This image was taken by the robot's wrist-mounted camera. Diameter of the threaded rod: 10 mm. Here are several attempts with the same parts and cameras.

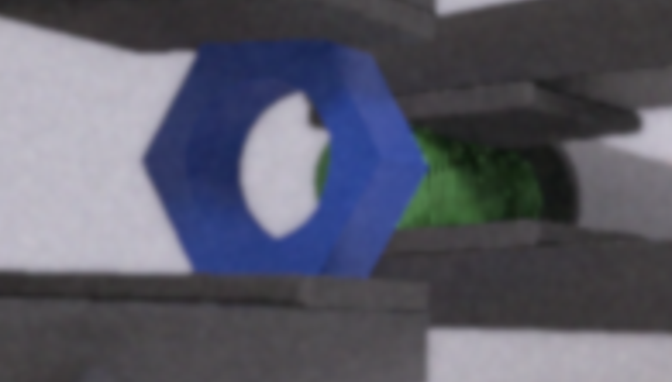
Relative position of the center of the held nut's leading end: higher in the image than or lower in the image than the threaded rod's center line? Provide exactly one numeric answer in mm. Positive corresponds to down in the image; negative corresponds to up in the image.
0.0
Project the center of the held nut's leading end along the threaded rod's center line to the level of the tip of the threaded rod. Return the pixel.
(367,179)
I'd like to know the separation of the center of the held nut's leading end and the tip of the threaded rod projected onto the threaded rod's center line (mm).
10.2

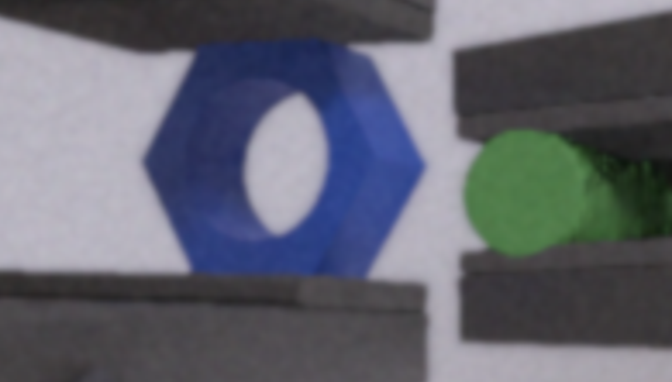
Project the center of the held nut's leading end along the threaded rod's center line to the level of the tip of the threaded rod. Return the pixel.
(376,180)
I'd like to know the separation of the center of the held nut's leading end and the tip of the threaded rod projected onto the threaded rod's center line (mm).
11.5
